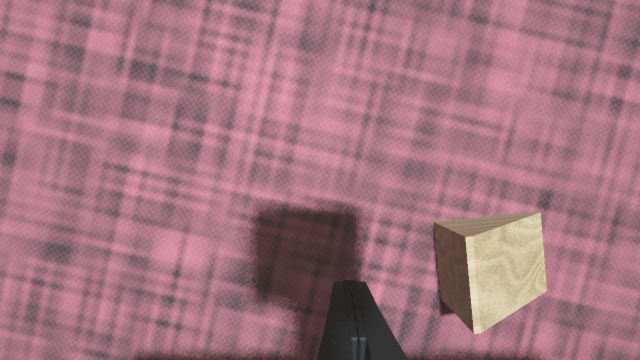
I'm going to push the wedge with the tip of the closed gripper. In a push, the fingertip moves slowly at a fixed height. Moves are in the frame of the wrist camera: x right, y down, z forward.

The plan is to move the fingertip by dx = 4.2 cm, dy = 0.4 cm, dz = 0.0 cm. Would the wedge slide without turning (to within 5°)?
No.

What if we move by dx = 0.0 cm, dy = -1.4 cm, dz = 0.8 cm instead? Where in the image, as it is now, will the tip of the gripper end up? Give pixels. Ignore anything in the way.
(347, 243)

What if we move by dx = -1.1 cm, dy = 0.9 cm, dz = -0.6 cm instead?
(314, 325)

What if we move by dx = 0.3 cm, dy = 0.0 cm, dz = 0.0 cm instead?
(358, 290)

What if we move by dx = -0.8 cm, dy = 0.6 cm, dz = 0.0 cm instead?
(325, 308)
